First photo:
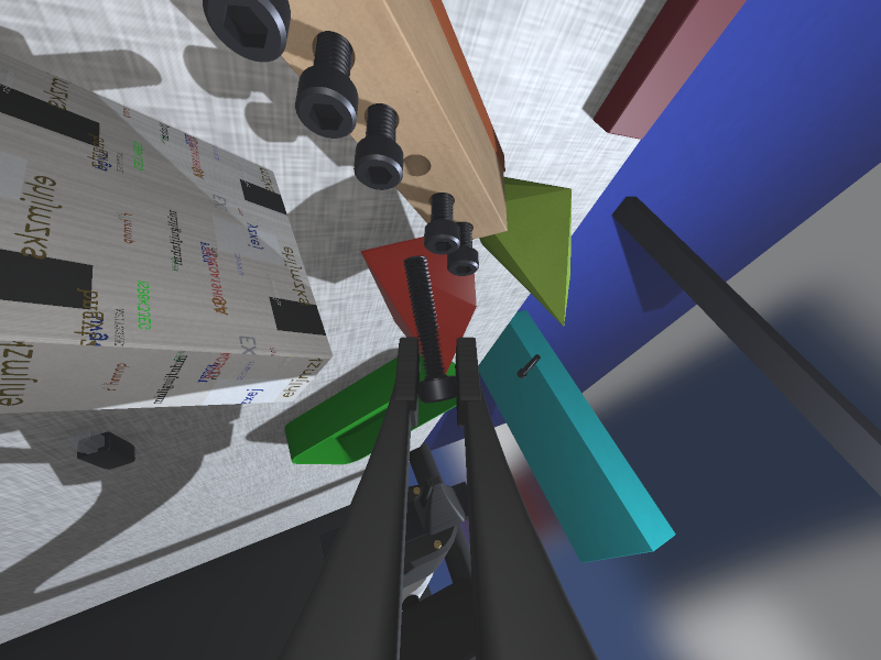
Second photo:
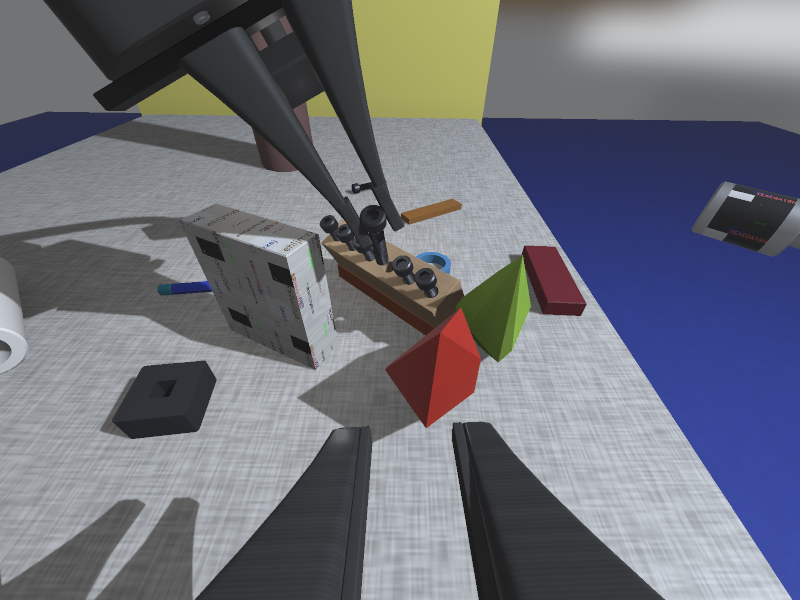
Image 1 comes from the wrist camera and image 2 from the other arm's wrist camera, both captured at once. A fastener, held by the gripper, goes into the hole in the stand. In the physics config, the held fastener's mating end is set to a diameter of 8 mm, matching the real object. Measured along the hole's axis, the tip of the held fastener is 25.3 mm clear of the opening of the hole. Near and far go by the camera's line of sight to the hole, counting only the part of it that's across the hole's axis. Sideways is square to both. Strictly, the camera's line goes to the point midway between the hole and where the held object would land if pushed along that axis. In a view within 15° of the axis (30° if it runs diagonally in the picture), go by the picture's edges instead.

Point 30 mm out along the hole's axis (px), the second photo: (373, 240)
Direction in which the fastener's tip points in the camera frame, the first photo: [-0.18, -0.98, 0.06]
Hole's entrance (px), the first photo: (416, 165)
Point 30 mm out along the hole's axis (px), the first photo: (414, 250)
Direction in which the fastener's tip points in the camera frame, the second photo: [0.04, 0.35, 0.93]
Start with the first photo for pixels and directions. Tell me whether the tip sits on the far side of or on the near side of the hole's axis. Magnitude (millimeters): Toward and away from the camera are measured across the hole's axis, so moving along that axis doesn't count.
Far side, 14 mm
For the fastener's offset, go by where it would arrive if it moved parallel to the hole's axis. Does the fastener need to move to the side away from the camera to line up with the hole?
No
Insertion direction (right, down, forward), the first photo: [0.00, -0.95, 0.30]
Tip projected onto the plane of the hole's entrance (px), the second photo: (395, 281)
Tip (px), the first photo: (414, 259)
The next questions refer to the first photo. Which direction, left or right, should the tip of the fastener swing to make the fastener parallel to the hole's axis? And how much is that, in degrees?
Right, 11°
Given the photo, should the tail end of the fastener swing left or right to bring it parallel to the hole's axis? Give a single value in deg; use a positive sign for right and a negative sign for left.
-11
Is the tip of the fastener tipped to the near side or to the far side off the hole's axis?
Near side
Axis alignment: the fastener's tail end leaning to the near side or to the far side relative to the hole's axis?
Far side
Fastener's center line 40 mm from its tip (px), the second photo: (374, 222)
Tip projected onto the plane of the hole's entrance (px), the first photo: (416, 194)
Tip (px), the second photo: (382, 260)
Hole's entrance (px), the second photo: (389, 266)
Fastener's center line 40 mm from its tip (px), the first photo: (436, 379)
